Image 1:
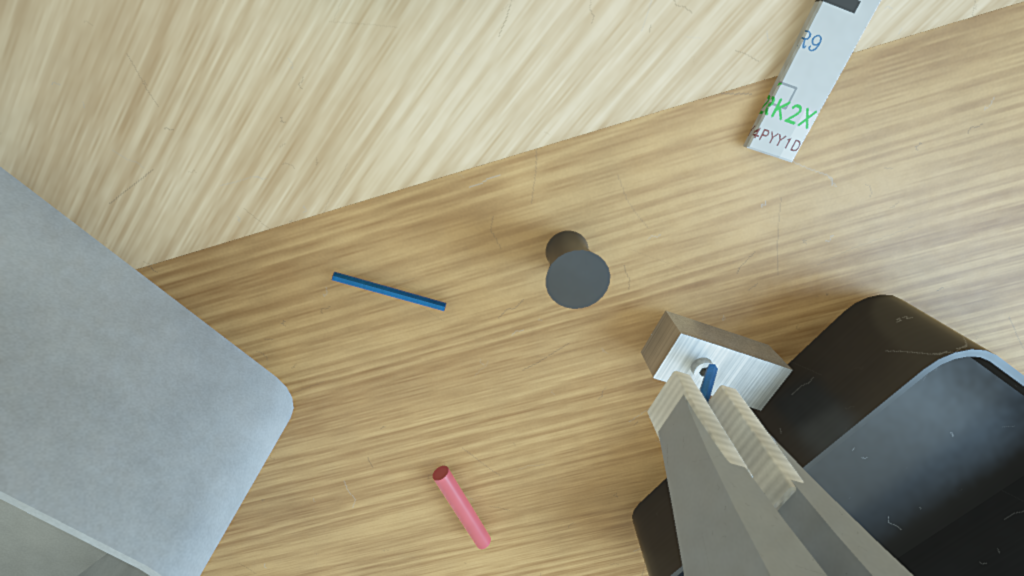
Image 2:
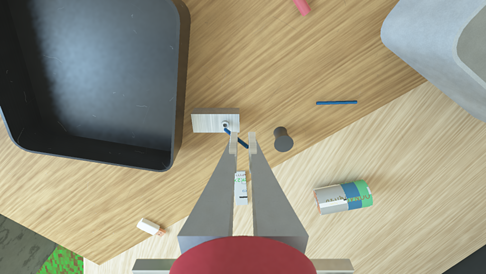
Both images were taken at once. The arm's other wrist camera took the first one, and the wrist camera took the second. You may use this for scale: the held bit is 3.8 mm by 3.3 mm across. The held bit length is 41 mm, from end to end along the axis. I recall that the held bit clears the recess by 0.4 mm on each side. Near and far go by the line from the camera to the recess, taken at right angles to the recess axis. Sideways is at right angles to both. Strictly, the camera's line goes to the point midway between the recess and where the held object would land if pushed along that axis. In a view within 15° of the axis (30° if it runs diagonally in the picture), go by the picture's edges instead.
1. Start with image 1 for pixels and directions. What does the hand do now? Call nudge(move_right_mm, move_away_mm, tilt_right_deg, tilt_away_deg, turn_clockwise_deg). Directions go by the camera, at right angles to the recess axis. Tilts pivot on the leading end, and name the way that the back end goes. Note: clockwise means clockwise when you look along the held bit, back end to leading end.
nudge(-2.9, 1.8, 18, 27, 0)
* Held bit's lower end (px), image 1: (712, 367)
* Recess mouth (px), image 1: (705, 371)
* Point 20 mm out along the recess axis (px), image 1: (730, 409)
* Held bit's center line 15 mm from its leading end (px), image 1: (707, 385)
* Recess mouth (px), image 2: (224, 125)
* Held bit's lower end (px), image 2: (225, 129)
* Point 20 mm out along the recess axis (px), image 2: (223, 135)
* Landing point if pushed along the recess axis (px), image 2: (225, 128)
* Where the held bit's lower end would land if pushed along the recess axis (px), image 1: (710, 364)
